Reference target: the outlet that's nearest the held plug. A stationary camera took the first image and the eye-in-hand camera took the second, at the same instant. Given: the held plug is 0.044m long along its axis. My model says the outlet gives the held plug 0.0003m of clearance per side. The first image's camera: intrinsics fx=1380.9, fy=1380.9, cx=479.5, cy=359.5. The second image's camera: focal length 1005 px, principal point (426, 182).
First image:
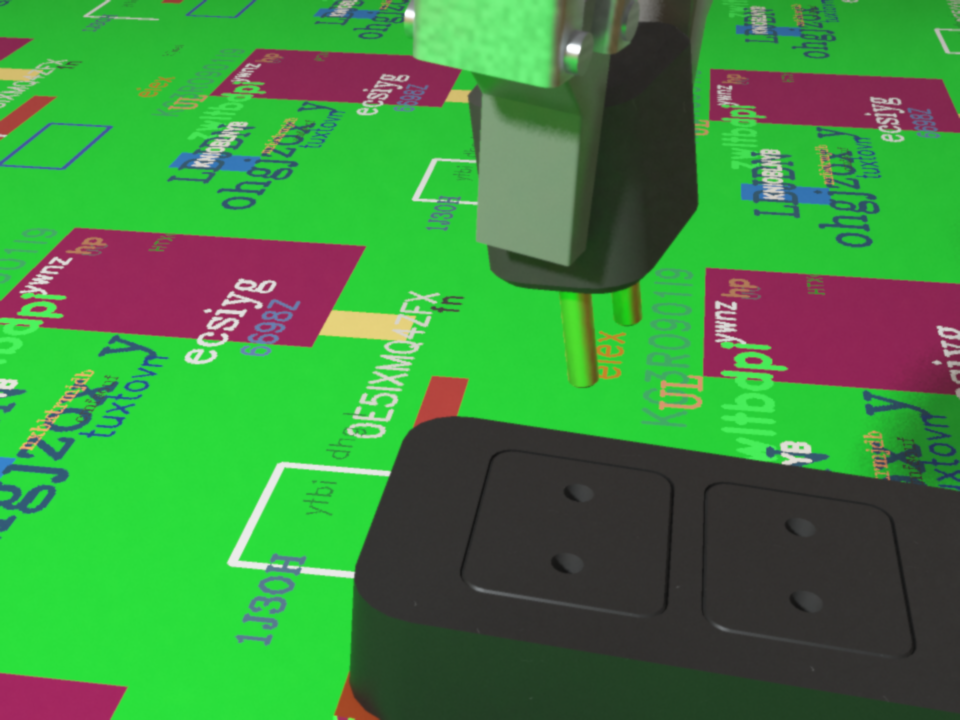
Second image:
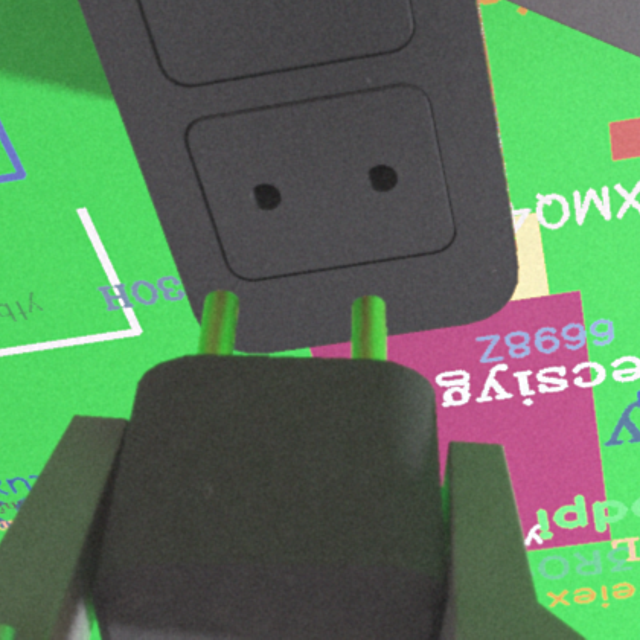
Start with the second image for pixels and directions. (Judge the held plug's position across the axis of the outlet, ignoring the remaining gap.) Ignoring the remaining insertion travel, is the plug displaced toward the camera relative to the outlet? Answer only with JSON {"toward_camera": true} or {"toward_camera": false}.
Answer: {"toward_camera": true}

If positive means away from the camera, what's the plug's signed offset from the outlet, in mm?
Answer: -1 mm

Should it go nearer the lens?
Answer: No

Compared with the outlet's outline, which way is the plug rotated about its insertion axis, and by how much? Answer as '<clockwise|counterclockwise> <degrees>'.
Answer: clockwise 16

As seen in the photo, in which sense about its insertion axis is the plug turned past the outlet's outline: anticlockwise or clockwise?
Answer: clockwise

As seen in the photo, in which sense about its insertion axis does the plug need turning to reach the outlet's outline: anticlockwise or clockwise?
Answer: anticlockwise

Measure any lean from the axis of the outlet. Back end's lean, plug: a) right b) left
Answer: a

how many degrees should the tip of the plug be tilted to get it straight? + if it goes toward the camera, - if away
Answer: -11°

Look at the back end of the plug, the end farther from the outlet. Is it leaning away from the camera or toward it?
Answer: Away

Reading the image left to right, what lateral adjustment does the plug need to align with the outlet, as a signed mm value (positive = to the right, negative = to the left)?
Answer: +1 mm

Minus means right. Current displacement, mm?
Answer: 1 mm

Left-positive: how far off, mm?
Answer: 1 mm
